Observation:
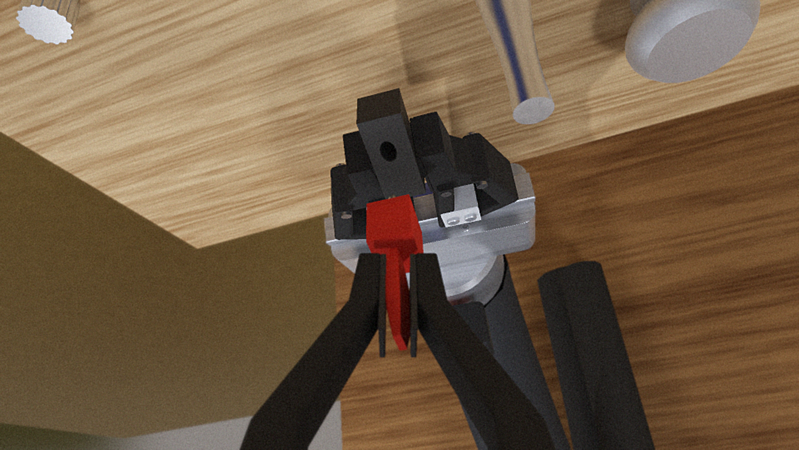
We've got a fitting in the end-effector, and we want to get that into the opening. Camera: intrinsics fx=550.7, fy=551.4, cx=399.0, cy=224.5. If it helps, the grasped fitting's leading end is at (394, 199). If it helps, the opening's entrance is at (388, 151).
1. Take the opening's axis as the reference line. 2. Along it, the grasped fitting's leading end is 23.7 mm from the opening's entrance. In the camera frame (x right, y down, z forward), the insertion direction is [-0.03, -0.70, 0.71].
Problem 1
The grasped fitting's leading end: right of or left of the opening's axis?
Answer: right

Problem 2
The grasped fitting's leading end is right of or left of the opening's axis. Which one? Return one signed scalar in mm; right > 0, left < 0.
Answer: 1.4

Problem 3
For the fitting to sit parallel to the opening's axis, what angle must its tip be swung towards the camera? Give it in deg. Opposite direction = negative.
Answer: 0

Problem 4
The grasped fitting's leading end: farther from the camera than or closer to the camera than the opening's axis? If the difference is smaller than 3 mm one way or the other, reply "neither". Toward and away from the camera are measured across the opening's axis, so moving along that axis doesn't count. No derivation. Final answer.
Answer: neither

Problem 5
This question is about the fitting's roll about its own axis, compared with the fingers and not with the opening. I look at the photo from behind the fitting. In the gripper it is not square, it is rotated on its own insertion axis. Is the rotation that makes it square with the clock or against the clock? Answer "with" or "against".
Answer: with

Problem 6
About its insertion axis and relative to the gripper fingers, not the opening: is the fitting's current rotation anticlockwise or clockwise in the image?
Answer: anticlockwise
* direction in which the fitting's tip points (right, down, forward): [-0.03, -0.70, 0.71]
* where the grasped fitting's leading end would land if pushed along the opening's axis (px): (392, 155)
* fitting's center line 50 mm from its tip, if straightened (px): (399, 327)
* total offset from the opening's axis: 2.2 mm
